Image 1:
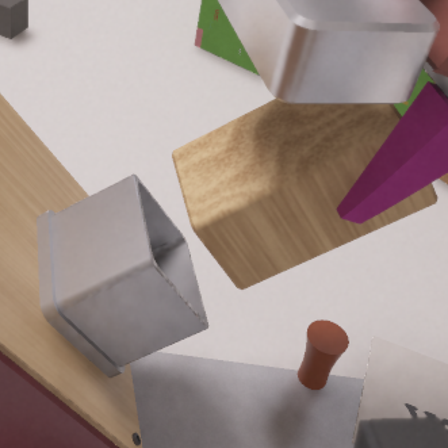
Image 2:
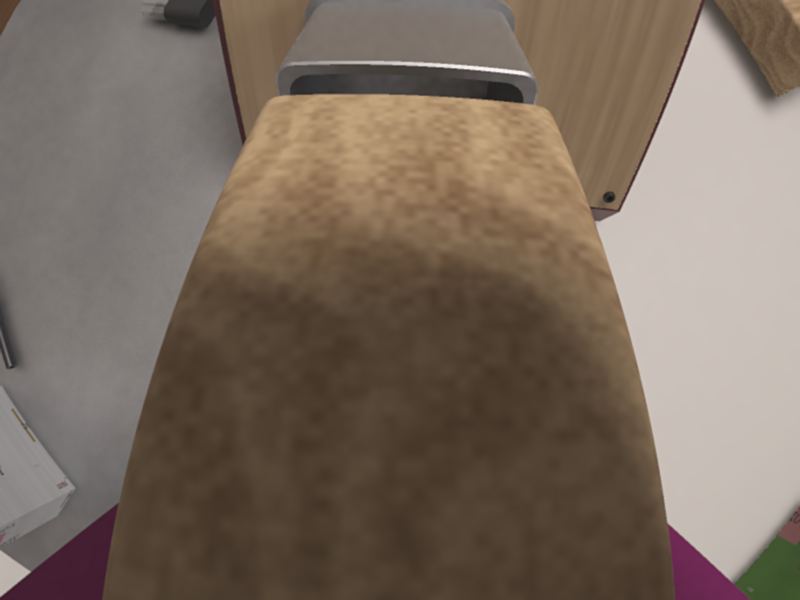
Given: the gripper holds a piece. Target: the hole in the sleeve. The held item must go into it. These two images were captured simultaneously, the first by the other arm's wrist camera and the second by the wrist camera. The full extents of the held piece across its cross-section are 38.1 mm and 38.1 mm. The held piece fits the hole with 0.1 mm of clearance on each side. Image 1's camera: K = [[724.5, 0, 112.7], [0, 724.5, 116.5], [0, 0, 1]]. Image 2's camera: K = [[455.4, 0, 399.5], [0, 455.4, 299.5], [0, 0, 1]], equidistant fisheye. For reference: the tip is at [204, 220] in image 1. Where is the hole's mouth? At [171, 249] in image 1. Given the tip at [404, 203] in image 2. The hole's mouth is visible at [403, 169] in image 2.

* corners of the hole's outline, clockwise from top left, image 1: [136, 177], [185, 239], [206, 323], [153, 261]
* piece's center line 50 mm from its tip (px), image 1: [343, 153]
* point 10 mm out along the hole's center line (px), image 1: [197, 237]
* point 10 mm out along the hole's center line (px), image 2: [402, 205]
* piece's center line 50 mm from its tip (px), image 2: [391, 571]
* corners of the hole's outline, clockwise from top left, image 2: [287, 75], [527, 85], [489, 245], [311, 238]
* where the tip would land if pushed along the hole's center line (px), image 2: [406, 146]
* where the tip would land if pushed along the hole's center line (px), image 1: [164, 239]
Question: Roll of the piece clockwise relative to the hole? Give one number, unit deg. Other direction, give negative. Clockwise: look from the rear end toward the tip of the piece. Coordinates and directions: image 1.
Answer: -0.4
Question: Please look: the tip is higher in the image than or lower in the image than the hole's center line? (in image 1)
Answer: higher
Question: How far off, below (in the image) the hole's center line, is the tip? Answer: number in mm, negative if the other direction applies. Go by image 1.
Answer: -3.9
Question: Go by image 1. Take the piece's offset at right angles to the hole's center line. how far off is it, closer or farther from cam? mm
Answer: closer, 3.5 mm
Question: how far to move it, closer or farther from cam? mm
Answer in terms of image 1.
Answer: farther, 3.5 mm
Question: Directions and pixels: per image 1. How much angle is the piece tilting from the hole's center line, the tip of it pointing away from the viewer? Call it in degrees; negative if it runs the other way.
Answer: 0.0
